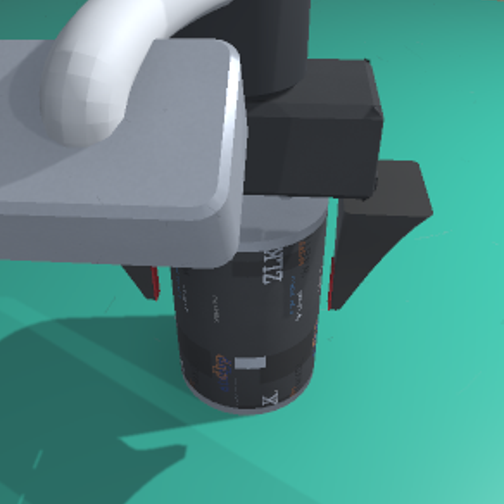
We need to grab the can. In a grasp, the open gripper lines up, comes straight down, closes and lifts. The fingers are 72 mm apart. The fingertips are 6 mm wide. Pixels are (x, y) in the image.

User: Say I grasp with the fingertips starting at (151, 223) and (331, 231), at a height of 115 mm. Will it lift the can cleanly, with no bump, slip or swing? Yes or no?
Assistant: No
